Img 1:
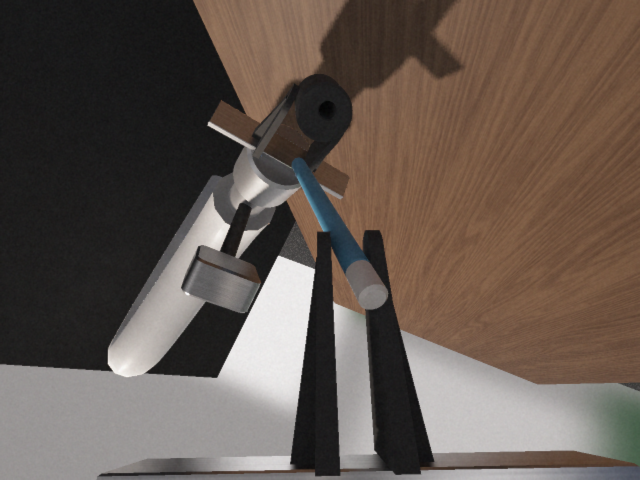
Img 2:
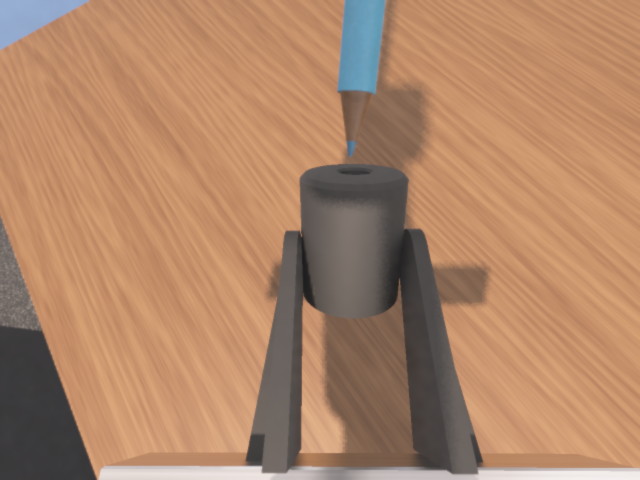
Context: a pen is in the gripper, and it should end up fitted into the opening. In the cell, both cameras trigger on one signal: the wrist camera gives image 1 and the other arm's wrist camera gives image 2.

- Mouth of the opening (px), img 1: (327, 110)
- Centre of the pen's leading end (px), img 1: (295, 158)
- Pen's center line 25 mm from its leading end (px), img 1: (302, 171)
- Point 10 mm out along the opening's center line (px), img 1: (329, 114)
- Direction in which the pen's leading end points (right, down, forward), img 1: [-0.21, -0.47, 0.86]
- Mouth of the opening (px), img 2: (354, 170)
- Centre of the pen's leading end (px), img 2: (350, 156)
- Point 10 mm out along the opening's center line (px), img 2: (355, 138)
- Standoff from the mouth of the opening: 9.6 mm
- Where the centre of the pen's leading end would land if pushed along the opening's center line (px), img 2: (349, 198)
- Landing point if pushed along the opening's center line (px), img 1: (294, 153)
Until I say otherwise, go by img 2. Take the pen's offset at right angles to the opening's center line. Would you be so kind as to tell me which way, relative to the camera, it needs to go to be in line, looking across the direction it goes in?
Away from the camera
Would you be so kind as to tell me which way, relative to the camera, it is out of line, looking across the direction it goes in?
Toward the camera
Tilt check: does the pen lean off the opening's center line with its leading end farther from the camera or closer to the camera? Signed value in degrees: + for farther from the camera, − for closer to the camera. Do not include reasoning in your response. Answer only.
-7
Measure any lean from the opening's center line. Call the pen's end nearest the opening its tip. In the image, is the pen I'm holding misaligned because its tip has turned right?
No
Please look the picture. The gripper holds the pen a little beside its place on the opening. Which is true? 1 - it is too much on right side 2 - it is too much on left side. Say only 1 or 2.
2
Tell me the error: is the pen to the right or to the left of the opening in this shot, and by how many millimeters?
To the left, 1.3 millimeters
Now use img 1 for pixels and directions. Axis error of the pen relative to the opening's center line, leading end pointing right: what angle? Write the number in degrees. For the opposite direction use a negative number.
-7
